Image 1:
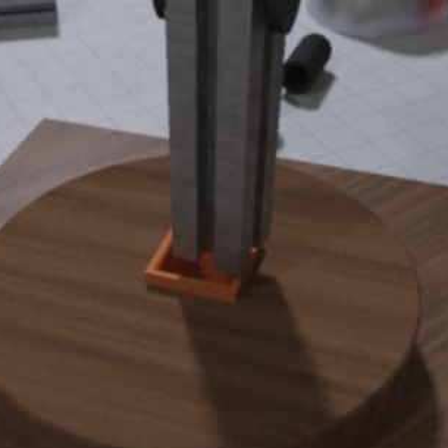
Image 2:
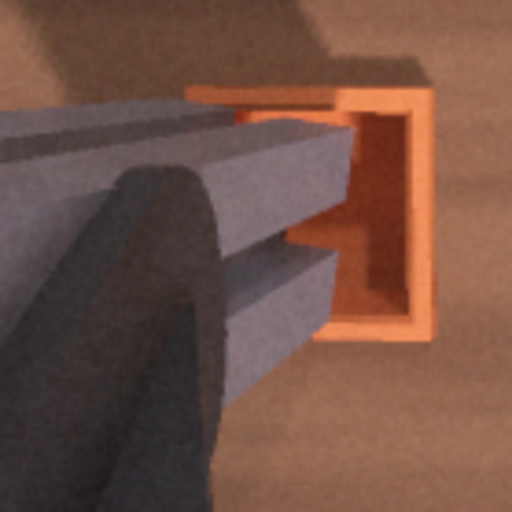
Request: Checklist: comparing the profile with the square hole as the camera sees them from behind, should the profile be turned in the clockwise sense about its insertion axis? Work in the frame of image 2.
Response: No
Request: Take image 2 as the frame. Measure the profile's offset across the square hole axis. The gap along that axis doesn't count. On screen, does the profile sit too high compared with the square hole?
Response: Yes
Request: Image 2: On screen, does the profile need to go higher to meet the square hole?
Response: No
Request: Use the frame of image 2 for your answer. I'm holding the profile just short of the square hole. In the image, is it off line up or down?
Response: up
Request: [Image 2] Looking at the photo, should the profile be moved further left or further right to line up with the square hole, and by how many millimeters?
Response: Further right, 5.1 mm
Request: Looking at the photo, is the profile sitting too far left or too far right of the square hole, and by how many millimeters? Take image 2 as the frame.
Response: Too far left, 5.1 mm
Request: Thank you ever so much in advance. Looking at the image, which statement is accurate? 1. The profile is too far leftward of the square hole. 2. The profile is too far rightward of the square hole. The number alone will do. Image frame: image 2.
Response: 1
